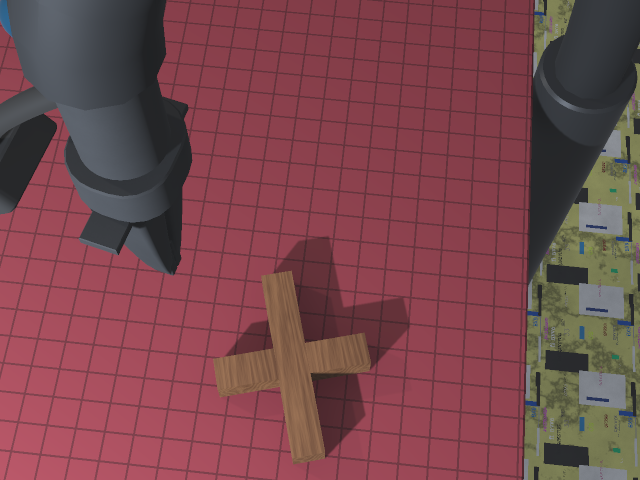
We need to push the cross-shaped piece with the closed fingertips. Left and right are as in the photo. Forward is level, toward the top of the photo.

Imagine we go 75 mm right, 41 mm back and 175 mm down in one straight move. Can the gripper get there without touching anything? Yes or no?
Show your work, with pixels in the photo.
Path of the gripper's tip: (167, 263) to (288, 395)
Height above the table: 186 mm to 11 mm
After 181 mm, a finger hits the cross-shaped piece at (289, 389).
Answer: No
